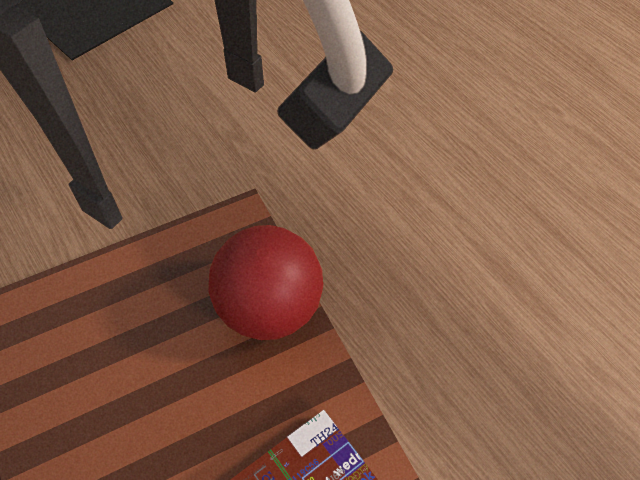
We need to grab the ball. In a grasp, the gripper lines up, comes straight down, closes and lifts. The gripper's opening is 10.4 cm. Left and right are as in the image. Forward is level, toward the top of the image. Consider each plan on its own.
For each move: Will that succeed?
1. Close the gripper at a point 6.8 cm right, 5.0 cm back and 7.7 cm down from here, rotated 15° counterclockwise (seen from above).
No
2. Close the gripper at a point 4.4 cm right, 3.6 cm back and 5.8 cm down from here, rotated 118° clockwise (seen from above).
No
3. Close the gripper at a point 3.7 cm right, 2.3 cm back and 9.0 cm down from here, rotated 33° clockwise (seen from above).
Yes
